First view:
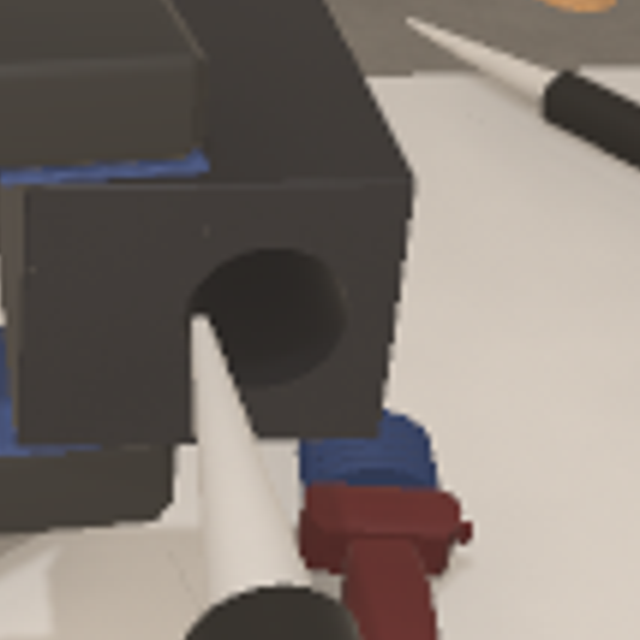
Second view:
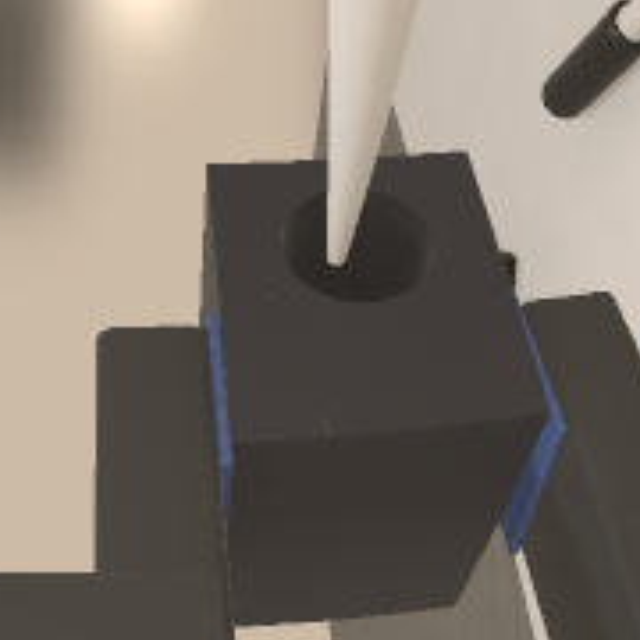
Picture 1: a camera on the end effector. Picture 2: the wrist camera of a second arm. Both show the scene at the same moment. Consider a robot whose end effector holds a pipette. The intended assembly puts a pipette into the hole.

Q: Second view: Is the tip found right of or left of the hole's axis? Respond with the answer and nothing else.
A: Left

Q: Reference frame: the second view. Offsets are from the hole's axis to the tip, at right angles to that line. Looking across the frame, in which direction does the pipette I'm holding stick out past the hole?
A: To the left.

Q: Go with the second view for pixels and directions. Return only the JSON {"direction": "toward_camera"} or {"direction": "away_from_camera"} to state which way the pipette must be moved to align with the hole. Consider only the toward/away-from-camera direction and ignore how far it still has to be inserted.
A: {"direction": "away_from_camera"}

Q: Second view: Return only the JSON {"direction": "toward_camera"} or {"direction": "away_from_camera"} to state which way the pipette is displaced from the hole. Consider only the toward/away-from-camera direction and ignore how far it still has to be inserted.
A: {"direction": "toward_camera"}

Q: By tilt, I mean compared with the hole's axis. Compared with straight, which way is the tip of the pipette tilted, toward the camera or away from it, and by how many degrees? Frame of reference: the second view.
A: Away from the camera, 2°

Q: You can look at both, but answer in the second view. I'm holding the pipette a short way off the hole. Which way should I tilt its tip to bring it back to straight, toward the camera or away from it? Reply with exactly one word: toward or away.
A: toward

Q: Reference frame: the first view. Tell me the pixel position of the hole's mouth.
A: [266, 319]

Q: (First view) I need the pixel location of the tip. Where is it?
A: [199, 325]

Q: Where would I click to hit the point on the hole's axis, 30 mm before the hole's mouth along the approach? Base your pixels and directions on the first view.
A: [330, 520]

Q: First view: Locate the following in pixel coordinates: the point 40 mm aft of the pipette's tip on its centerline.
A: [263, 622]

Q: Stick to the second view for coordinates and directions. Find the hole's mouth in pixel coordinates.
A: [357, 243]

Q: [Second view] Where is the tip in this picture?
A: [336, 257]

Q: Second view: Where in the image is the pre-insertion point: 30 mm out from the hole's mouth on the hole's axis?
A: [396, 10]

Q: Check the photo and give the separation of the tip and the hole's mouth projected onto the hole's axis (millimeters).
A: 6.9 mm

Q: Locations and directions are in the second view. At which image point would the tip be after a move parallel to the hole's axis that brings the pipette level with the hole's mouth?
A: [328, 302]

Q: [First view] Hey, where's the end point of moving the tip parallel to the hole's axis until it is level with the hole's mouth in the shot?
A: [189, 284]
